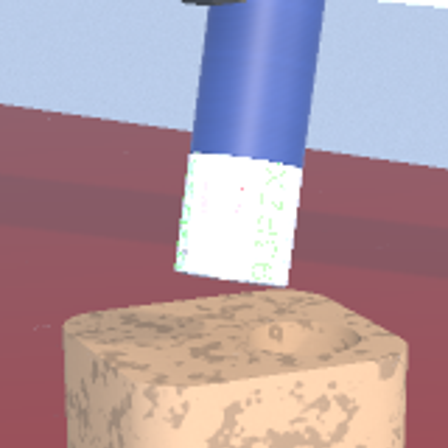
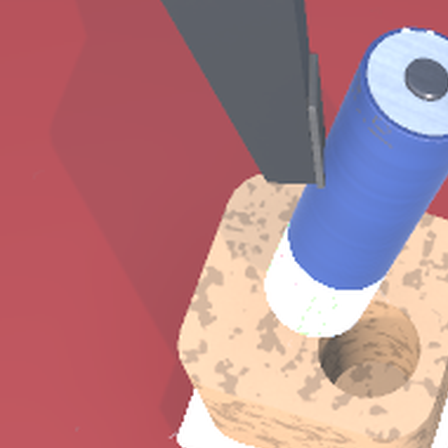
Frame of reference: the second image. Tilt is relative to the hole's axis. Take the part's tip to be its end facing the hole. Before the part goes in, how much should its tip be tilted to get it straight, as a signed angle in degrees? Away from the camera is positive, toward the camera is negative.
+4.5°

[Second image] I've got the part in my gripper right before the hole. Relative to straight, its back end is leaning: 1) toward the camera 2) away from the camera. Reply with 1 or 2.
2

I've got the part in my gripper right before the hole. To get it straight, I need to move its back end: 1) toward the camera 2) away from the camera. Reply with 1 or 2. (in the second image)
1

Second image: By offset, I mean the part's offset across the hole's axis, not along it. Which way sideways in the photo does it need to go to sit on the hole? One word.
right

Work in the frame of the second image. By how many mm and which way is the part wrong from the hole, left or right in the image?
8 mm left

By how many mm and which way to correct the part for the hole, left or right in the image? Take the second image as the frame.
8 mm right

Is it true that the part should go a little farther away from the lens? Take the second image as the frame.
No

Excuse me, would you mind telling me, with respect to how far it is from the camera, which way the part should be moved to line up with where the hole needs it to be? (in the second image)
Nearer the camera

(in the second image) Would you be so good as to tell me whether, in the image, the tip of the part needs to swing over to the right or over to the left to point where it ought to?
It needs to swing 17.3° over to the right.

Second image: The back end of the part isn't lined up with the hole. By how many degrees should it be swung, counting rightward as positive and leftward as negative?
-17.3°

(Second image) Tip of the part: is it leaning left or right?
Left.
